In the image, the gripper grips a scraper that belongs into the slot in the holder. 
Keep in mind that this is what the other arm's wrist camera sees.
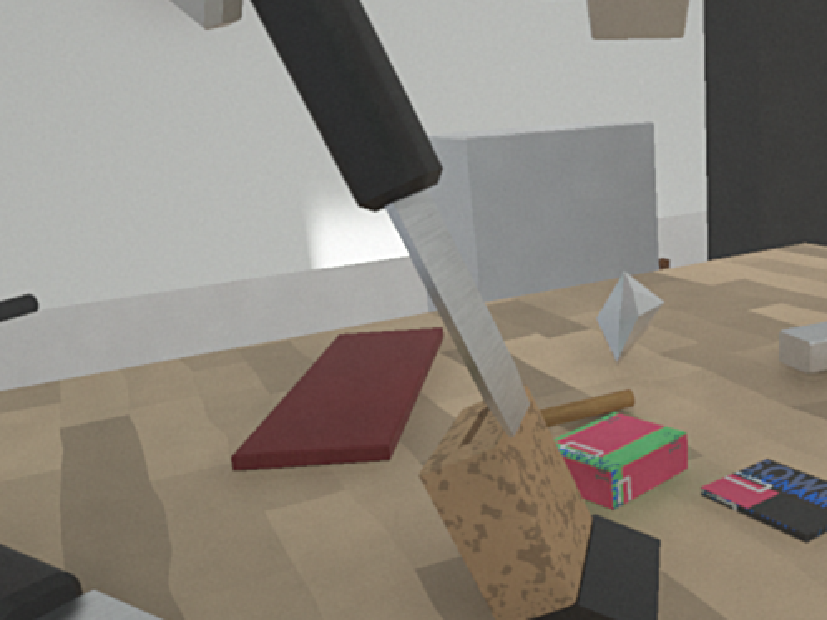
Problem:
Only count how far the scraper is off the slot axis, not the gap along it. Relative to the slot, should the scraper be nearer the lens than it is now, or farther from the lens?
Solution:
Farther

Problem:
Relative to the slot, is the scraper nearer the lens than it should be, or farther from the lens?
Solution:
Nearer

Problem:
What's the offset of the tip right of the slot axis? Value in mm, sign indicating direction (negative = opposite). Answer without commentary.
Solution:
7.6

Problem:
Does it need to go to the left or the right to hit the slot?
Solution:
left

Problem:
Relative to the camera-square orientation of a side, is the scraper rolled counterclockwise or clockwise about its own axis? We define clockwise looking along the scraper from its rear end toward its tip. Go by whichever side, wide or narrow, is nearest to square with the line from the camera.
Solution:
clockwise
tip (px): (520, 420)
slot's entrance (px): (476, 425)
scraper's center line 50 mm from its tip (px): (388, 161)
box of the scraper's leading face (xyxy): [509, 404, 530, 438]
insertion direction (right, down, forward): [0.41, 0.88, 0.22]
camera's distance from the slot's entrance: 16.8 cm
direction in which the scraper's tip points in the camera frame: [0.42, 0.88, 0.21]
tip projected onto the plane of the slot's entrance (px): (521, 422)
